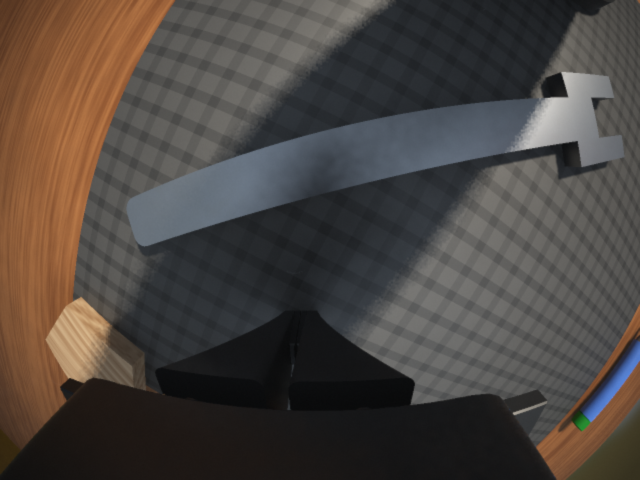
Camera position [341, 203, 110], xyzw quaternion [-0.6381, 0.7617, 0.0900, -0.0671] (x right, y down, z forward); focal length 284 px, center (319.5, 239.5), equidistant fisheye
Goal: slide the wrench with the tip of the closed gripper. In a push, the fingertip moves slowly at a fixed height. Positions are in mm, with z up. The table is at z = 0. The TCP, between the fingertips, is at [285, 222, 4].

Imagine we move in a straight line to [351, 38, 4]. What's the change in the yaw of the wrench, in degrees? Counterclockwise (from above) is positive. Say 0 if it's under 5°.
9
